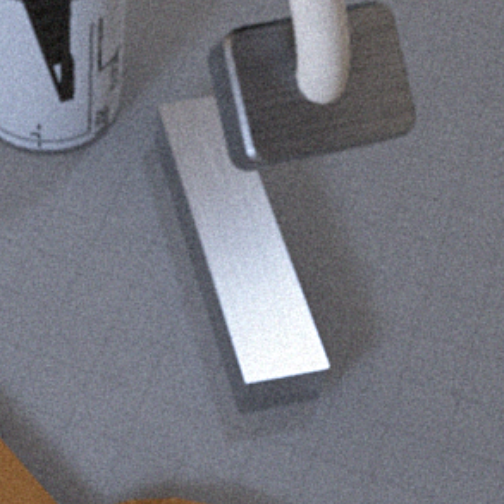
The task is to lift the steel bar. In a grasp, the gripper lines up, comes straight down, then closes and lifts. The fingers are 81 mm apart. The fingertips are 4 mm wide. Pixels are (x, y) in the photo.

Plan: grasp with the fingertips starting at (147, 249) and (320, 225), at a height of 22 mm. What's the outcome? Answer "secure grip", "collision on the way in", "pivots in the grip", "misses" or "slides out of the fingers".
secure grip
